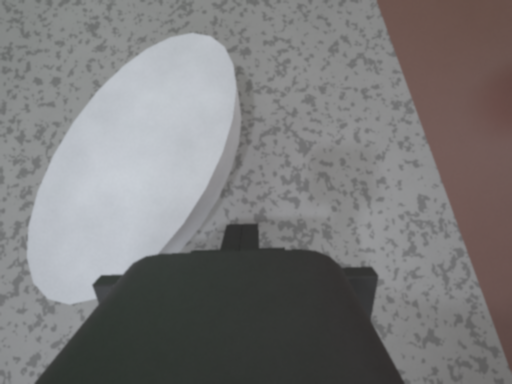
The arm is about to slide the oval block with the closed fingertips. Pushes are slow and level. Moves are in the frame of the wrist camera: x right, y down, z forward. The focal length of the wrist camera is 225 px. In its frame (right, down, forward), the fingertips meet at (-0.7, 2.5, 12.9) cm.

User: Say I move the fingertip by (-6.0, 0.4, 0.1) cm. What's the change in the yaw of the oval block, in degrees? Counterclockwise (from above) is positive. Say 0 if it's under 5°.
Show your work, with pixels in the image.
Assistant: The push goes from (243, 235) to (137, 242).
In the image, it goes mostly left.
The center of mass is at (152, 163). Projected to the push's height, it's at (157, 166).
The push's line passes below the center of mass.
Pushing left, below the center of mass, turns it clockwise.
Answer: -23

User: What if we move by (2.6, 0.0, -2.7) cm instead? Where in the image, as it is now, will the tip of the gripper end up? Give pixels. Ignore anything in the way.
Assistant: (296, 247)
